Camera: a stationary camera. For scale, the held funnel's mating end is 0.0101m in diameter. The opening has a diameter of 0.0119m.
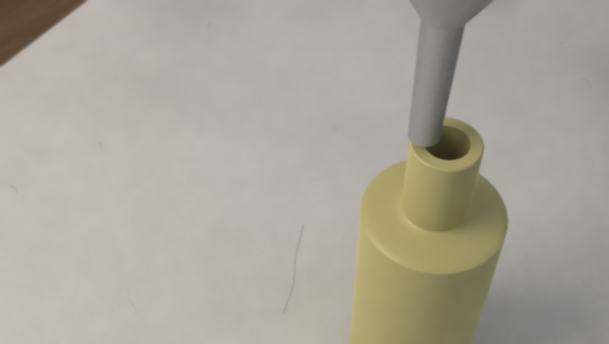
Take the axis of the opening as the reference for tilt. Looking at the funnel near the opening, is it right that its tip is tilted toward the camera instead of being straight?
Yes
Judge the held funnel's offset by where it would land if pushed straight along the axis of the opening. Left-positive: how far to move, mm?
-6 mm
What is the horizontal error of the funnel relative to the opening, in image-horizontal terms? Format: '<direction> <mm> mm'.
left 6 mm
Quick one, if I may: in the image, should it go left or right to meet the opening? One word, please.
right
